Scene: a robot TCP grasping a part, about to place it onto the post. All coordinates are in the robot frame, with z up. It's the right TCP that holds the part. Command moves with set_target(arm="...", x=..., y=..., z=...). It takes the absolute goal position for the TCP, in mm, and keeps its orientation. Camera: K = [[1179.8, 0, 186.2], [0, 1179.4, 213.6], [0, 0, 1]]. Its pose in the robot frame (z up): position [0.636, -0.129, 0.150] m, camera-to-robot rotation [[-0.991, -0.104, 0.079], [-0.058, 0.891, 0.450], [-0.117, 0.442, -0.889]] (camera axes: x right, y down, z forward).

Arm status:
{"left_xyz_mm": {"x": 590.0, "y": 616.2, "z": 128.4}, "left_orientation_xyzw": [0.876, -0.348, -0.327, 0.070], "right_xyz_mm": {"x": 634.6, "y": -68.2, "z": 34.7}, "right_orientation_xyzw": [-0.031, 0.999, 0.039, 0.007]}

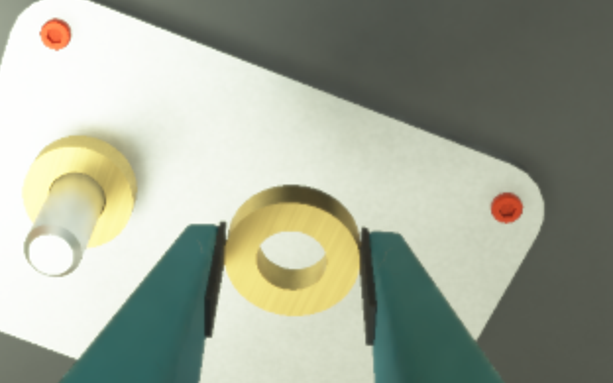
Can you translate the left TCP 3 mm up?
set_target(arm="left", x=590.0, y=616.2, z=131.4)

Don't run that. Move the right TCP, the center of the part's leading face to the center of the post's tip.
set_target(arm="right", x=662.9, y=-61.0, z=31.2)
